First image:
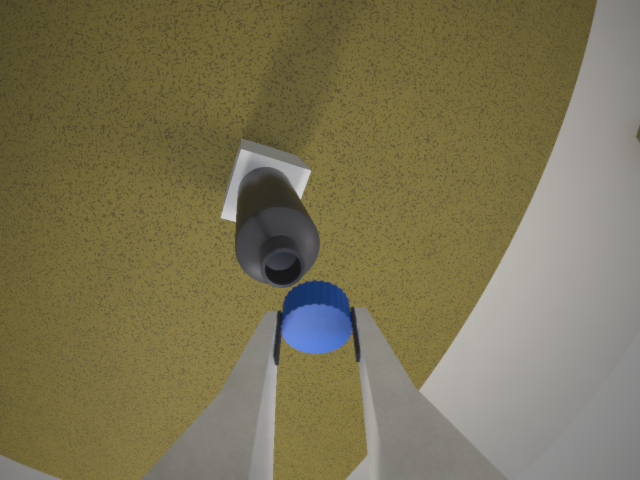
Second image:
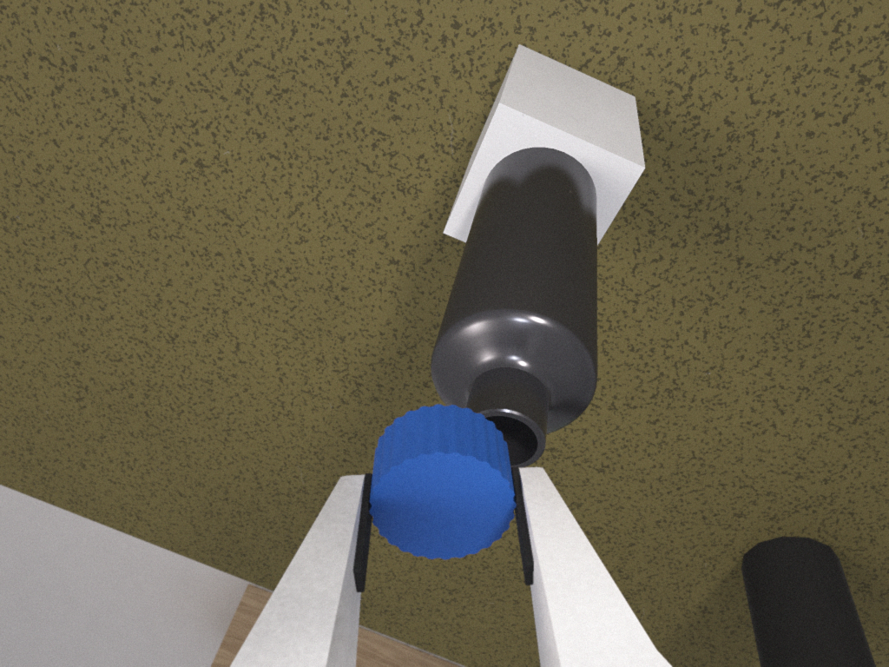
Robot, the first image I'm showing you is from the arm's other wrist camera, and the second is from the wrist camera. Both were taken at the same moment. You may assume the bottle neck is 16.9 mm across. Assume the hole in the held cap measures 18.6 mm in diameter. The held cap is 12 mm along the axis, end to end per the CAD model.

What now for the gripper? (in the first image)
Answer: Swing the held cap's back end 12° to the right and 4° toward the viewer, pivoting on its leading end. Move the held cap 7 mm to the left and 11 mm toward the viewer. Then push it straight on.
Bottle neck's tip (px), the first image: (283, 269)
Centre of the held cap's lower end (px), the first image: (316, 306)
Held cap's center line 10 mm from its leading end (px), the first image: (316, 326)
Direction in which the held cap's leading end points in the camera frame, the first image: [-0.01, -0.50, 0.86]
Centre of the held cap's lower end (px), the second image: (441, 458)
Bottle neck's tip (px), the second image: (502, 441)
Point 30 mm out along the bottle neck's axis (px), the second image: (482, 574)
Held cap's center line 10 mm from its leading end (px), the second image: (442, 499)
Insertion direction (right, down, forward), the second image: [0.18, -0.60, 0.78]
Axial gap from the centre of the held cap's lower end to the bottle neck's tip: 14 mm
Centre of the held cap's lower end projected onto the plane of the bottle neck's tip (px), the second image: (455, 403)
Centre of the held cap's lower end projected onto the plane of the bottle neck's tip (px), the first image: (308, 286)
